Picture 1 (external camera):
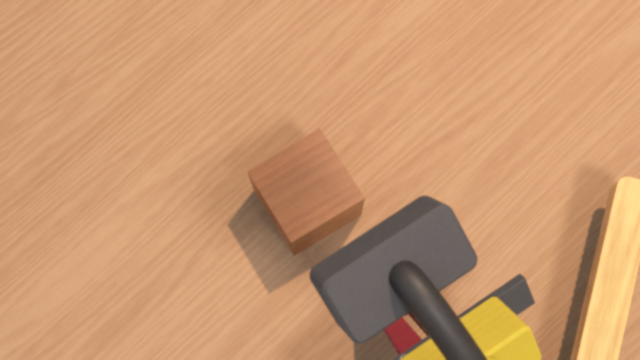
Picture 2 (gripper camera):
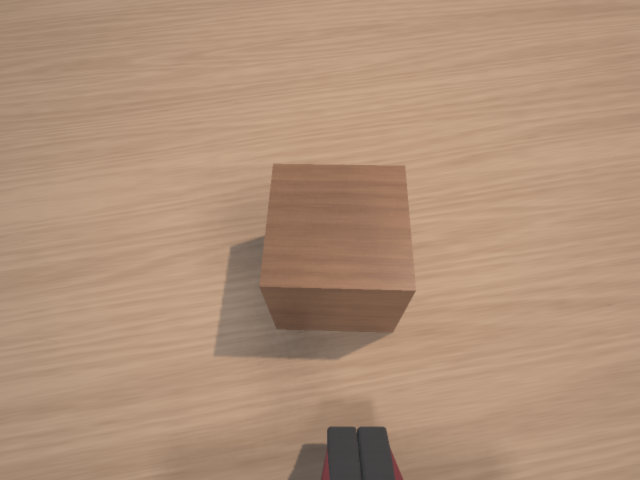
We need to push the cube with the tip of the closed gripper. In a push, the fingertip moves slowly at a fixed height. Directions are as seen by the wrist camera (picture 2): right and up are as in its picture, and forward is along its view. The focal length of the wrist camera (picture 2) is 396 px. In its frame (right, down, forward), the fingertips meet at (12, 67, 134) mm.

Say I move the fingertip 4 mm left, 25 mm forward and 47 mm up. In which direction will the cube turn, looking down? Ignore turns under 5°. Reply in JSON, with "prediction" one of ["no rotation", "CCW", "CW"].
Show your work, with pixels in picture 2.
The push goes from (356, 439) to (340, 291).
In picture 2, it goes mostly up.
The center of mass is at (336, 253). Projected to the push's height, it's at (336, 262).
The push's line passes through the center of mass.
Pushing up, through the center of mass, slides it with almost no turn.
Answer: {"prediction": "no rotation"}
